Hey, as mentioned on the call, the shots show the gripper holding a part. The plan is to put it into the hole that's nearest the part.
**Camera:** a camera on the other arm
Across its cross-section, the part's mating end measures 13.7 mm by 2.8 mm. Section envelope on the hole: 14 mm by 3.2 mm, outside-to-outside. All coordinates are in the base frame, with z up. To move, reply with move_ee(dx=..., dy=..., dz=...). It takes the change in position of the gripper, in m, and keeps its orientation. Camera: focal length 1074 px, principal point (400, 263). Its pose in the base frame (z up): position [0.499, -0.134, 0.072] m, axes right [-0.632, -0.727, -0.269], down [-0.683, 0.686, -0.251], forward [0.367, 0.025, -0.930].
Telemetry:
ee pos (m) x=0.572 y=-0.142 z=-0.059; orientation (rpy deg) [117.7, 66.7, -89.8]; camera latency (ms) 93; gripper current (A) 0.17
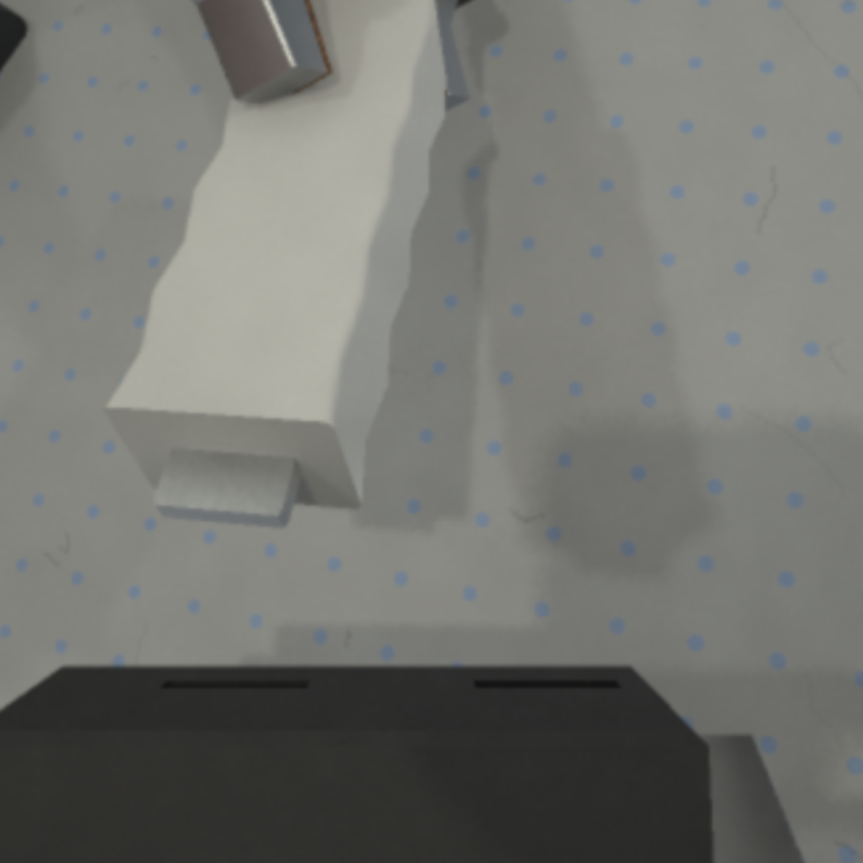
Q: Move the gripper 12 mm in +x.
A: move_ee(dx=0.012, dy=0.000, dz=0.000)
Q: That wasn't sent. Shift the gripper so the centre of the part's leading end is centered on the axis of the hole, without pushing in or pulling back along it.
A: move_ee(dx=-0.002, dy=-0.002, dz=0.002)
